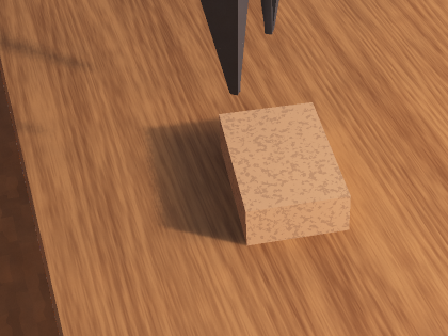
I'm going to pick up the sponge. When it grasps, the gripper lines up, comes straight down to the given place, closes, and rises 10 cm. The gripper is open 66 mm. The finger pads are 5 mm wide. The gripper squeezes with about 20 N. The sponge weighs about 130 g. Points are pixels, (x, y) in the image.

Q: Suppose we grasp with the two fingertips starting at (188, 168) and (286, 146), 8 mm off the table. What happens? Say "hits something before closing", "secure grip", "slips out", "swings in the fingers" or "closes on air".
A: hits something before closing
